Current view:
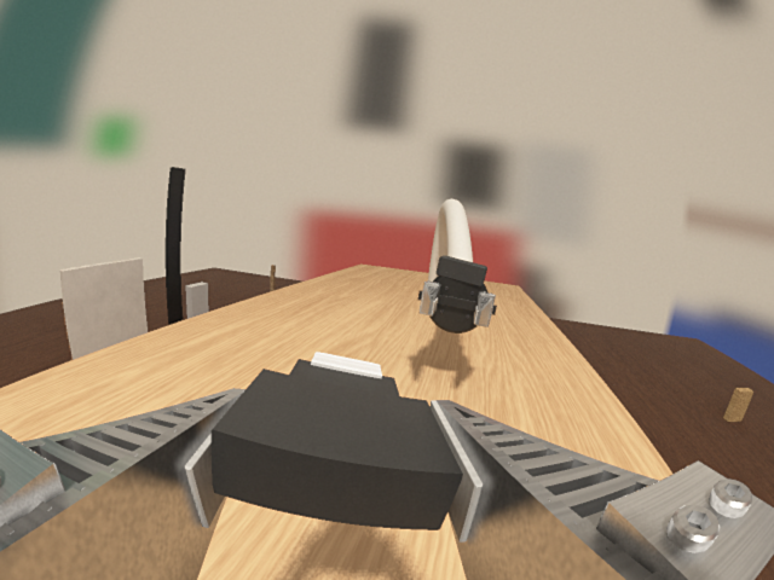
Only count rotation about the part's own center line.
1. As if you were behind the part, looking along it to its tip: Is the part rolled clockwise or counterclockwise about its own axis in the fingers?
clockwise
